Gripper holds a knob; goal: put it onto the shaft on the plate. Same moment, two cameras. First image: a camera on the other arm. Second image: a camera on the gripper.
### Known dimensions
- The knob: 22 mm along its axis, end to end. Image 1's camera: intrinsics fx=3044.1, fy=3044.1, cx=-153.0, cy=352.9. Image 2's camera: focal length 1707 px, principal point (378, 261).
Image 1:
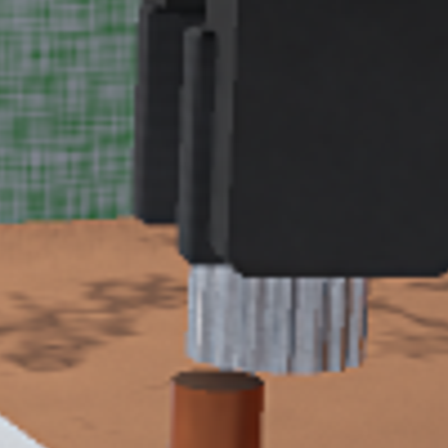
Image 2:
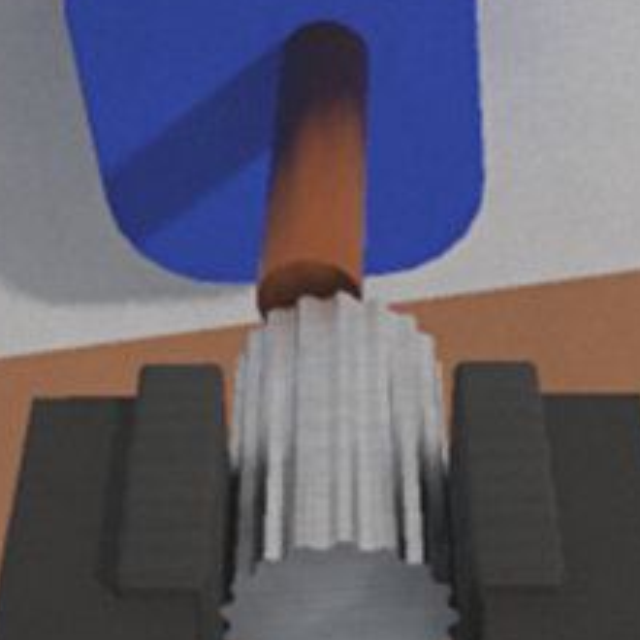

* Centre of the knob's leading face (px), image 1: (275, 356)
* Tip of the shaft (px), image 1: (217, 380)
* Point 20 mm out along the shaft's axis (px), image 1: (226, 127)
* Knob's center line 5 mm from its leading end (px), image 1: (277, 294)
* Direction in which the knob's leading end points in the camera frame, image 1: [-0.02, 0.98, 0.20]
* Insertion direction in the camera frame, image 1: [0.00, 0.97, 0.23]
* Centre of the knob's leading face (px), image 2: (338, 370)
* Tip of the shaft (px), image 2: (309, 301)
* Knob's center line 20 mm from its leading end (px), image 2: (339, 599)
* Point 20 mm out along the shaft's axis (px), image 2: (294, 521)
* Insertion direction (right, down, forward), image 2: [0.01, -0.62, 0.78]
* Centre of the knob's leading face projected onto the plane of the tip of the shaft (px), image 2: (338, 357)
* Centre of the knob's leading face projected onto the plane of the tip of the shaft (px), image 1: (274, 373)
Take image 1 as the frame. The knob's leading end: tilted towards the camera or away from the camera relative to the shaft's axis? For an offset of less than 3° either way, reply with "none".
none
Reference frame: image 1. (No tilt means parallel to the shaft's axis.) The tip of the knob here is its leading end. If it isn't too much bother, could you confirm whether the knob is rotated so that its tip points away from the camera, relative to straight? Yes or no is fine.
No
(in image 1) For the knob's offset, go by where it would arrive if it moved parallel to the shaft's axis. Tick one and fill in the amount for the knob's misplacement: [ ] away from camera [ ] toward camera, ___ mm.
Away from camera, 3.0 mm
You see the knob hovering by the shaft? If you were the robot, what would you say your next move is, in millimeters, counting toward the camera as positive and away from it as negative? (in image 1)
+3.0 mm
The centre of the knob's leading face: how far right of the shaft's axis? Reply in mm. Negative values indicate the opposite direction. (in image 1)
4.4
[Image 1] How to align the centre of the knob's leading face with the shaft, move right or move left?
Left
